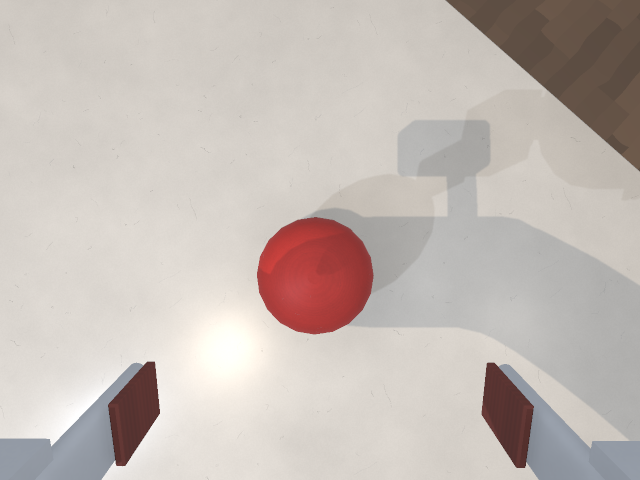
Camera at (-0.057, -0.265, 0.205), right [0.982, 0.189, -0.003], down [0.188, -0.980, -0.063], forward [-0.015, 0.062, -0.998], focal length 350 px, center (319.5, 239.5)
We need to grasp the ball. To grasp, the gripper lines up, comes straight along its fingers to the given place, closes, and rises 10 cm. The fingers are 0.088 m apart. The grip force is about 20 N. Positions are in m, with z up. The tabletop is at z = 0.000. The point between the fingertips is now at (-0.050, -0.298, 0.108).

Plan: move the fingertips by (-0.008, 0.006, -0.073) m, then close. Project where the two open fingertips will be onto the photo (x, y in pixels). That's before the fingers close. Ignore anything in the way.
(215, 316) and (398, 316)

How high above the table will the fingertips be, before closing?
0.035 m

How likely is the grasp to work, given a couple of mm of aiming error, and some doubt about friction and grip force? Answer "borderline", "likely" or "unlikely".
borderline
